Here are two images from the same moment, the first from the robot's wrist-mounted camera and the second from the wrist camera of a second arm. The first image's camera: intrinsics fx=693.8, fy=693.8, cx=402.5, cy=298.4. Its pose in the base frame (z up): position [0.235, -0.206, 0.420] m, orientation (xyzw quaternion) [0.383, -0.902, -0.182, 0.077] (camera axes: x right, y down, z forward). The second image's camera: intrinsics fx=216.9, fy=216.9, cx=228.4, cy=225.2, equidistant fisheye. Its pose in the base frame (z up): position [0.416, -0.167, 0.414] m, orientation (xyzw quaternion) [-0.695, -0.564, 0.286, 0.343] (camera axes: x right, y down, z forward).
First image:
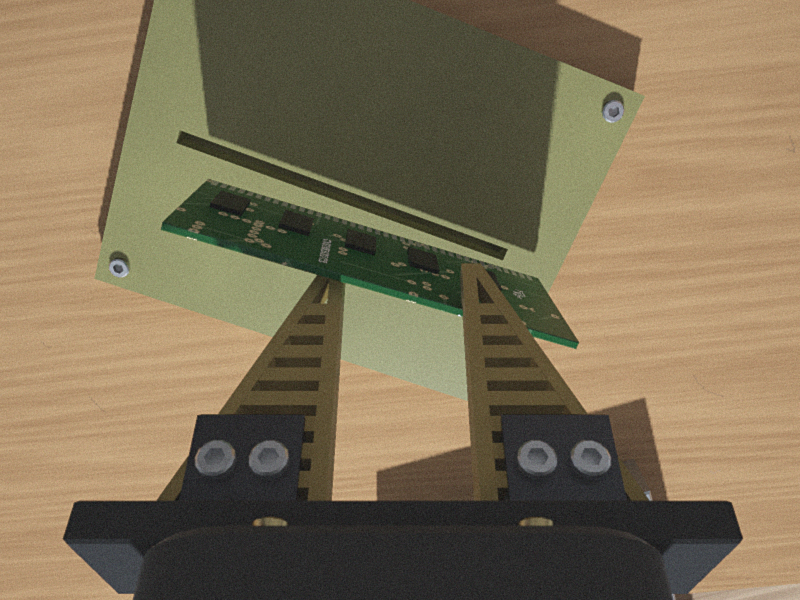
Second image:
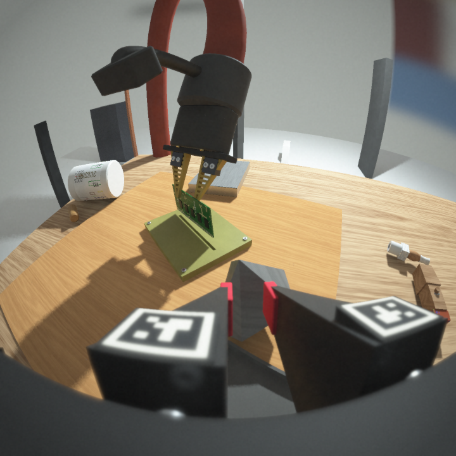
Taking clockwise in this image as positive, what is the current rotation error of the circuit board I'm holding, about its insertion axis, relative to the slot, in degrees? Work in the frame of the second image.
-2°
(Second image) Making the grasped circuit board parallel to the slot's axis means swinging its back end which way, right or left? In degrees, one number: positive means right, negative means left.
2
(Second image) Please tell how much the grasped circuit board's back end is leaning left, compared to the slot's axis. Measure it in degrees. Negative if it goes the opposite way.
2
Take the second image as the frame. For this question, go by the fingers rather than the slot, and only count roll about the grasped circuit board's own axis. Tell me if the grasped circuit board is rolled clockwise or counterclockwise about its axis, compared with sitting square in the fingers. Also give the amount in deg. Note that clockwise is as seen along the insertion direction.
clockwise, 18°
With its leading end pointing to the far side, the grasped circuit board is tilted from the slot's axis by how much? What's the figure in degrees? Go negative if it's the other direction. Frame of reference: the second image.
-1
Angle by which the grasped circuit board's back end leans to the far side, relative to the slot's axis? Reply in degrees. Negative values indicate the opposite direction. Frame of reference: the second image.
1
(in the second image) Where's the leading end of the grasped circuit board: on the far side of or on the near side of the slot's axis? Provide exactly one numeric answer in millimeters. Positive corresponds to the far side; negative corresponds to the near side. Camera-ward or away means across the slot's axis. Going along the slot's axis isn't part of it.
10.2
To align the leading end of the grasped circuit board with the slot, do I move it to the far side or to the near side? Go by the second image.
near side
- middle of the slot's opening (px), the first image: [347, 197]
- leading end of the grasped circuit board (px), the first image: [378, 233]
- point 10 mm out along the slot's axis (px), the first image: [343, 209]
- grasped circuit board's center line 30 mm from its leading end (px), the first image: [379, 276]
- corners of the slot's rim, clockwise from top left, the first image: [181, 130], [506, 248], [501, 260], [177, 143]
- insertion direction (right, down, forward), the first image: [0.00, -0.39, 0.92]
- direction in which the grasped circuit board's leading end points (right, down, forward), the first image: [-0.04, -0.37, 0.93]
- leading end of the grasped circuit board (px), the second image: [193, 221]
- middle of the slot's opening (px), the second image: [195, 230]
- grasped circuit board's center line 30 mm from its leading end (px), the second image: [189, 200]
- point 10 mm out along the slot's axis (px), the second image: [194, 223]
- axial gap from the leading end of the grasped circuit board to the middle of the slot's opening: 5.7 mm
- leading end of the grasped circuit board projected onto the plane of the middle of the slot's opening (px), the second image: [194, 225]
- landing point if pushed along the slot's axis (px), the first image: [378, 226]
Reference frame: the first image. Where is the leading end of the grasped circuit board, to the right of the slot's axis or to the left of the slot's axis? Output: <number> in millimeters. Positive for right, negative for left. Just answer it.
8.8
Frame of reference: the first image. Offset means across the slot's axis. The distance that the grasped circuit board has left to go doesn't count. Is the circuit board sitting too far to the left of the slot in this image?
No
